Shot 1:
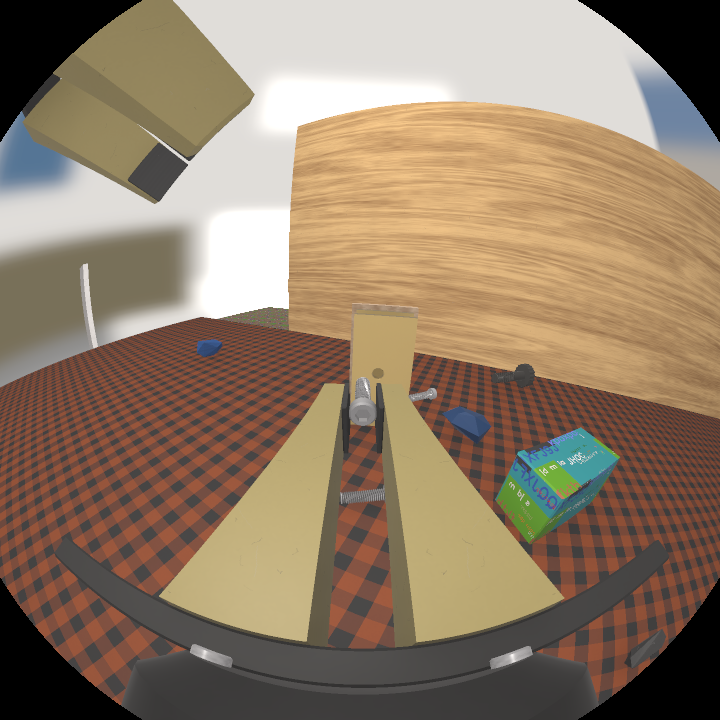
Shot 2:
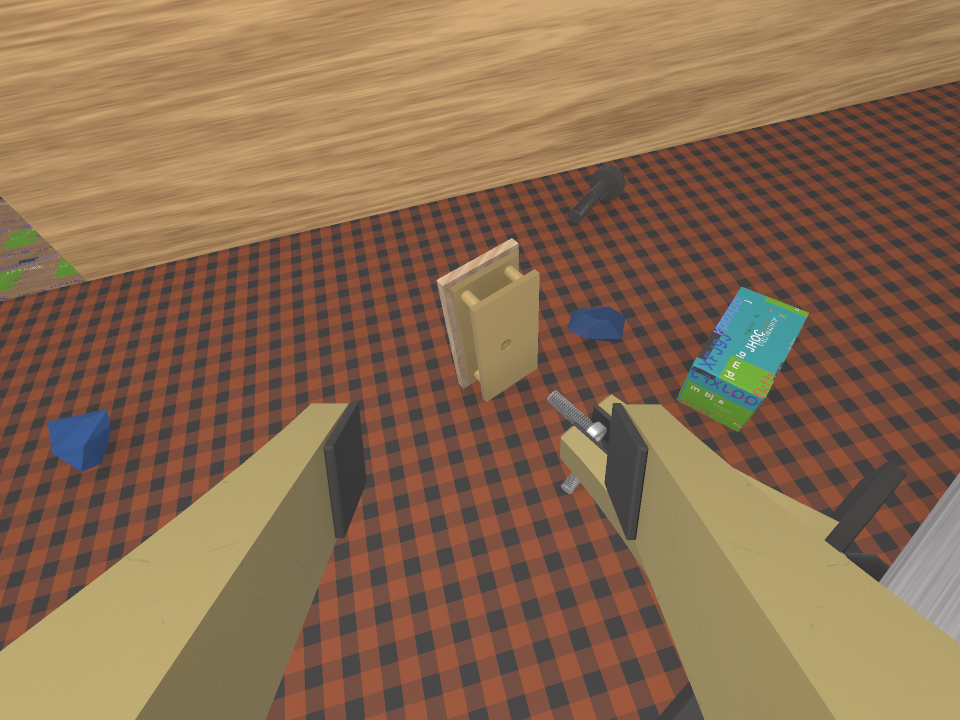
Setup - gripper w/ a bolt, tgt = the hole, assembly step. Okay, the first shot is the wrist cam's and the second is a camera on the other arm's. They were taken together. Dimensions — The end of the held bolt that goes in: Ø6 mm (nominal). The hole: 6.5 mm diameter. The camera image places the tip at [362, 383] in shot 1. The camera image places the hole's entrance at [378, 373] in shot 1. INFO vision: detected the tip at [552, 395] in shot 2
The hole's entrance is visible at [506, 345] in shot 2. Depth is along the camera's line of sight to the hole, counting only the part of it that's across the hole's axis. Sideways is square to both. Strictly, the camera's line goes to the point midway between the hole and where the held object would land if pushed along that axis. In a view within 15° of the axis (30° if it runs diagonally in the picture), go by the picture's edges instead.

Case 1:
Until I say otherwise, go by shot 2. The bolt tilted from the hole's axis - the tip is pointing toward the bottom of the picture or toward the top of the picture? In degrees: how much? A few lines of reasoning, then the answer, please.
Tip at [552, 395]
20 mm back along its center line: [589, 429]
If it were straight, that would be at [587, 431]
The difference has a component of 2.6 px toward the top of the picture
At about 2.65 px/mm, that's 2.6 / 2.65 = 1.0 mm
Its rear end leans asin(1.0 / 20) = 3° that way, so its tip points toward the bottom of the picture
Answer: 3° down
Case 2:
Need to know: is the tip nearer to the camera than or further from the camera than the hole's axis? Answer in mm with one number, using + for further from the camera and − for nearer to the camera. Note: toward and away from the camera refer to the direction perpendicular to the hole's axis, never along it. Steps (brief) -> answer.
Shot 2: tip at [552, 395], hole at [506, 345]
Shot 1: tip at [362, 383], hole at [378, 373]
Let g be the gap along the axis, d the offset away from shot 2's camera, and s the offset downward in shot 2
s ≈ 1.5 mm
In shot 2 it looks 27.3 mm out along the axis: 0.86 g + 0.5 d = 27.3
In shot 1 it looks 3.9 mm out along the axis: 0.39 g + 0.86 d + 0.31 s = 3.9
Solving: g = 40.0 mm, d = -14.1 mm
Answer: -14.1
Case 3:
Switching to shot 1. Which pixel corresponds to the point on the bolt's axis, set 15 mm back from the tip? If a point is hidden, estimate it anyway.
[362, 401]
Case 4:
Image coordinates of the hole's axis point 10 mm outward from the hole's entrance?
[378, 381]
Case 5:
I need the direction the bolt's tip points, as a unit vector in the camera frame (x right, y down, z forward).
[0.01, -0.35, 0.94]
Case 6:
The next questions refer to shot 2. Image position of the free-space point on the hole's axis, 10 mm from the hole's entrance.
[519, 358]
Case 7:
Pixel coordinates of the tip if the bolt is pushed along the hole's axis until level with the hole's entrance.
[492, 336]
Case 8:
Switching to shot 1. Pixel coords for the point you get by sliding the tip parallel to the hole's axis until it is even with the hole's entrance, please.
[366, 352]
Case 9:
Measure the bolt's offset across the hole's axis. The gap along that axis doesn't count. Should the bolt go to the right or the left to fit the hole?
It should go to the right.
